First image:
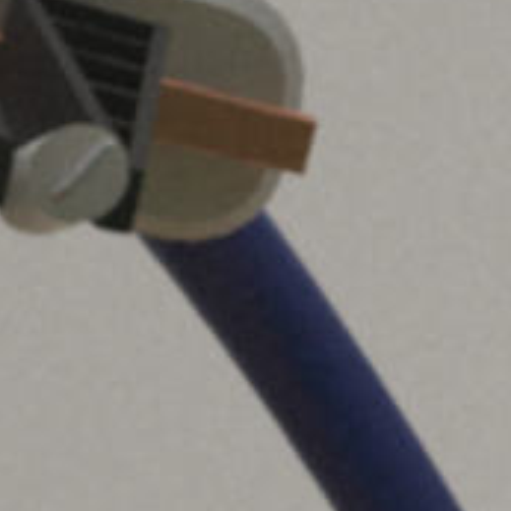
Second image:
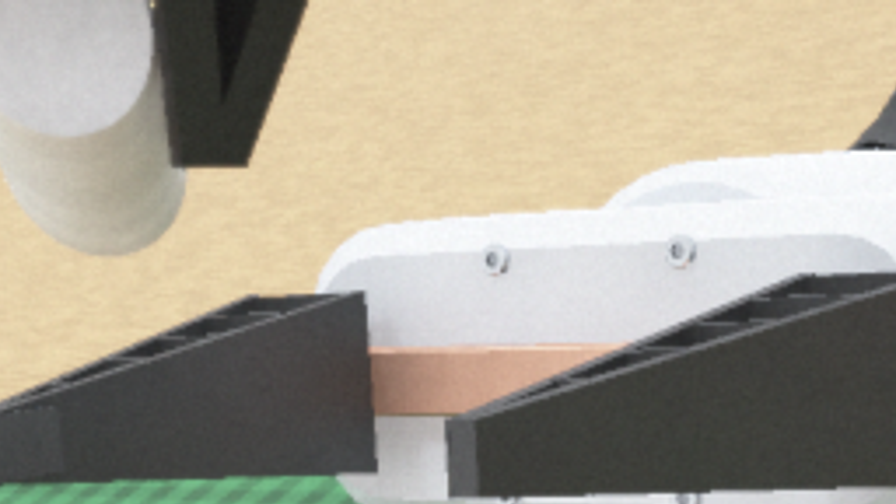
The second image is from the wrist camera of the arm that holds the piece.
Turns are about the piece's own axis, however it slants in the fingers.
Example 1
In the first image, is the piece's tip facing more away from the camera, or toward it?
Toward
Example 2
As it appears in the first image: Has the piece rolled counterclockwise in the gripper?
No
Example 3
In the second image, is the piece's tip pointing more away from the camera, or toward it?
Away
